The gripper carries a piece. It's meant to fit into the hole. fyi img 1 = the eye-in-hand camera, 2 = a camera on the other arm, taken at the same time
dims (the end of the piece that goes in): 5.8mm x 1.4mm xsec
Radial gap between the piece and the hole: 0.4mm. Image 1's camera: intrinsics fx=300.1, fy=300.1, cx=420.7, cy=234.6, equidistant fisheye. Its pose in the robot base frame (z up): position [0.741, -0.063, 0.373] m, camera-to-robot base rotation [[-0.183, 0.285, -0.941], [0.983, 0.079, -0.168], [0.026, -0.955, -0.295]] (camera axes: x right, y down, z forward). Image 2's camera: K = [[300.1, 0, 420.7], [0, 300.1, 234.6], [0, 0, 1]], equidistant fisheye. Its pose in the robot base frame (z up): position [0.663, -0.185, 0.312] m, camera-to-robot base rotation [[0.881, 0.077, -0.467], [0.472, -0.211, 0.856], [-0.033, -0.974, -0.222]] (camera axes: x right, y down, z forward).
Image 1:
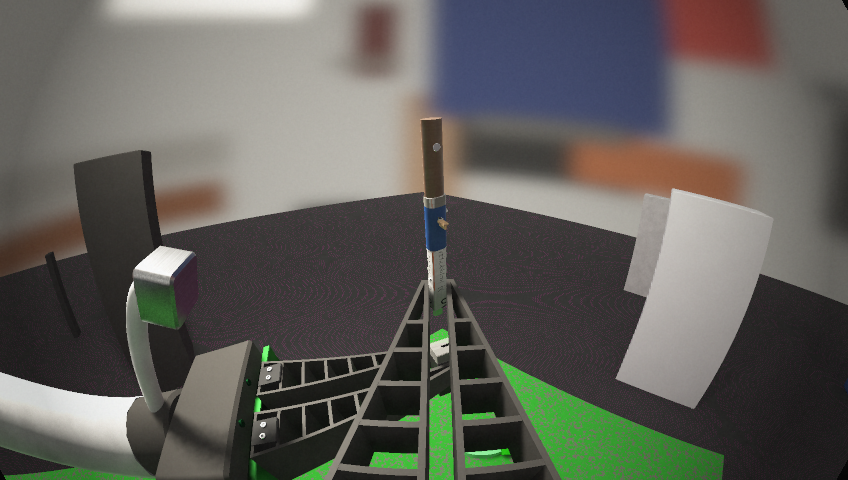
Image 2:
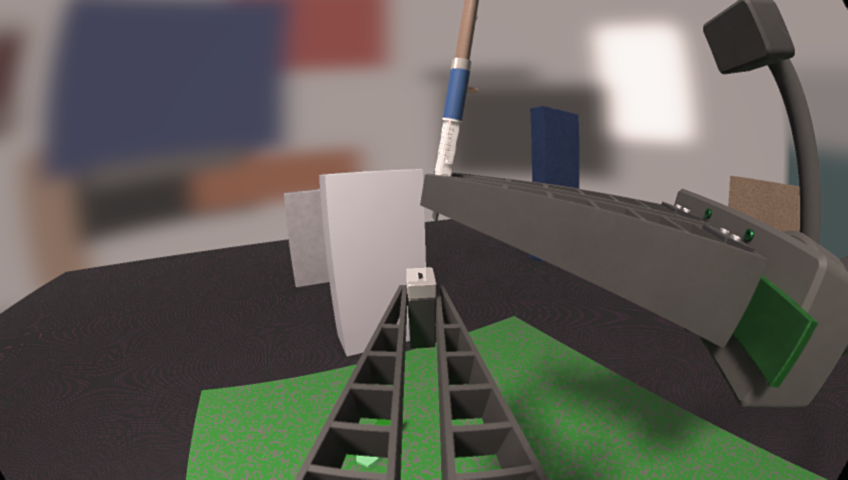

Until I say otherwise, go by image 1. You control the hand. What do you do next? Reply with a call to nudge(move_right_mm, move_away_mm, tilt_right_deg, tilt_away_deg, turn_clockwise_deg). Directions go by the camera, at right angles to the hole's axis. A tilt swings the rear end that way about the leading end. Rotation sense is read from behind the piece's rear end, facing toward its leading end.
nudge(3.1, 7.7, -1, 10, 7)
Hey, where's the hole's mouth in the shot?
(446, 345)
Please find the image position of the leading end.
(438, 314)
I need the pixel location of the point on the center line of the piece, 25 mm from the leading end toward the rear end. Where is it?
(437, 275)
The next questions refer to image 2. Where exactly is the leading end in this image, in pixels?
(434, 219)
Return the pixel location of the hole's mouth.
(420, 275)
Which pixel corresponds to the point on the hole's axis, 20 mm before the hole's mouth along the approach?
(420, 234)
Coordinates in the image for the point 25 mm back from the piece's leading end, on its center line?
(445, 159)
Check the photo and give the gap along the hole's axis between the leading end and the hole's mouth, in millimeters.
28.5 mm
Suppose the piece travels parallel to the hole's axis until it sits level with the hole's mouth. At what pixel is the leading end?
(434, 281)
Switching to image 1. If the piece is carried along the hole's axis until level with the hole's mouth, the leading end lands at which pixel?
(440, 354)
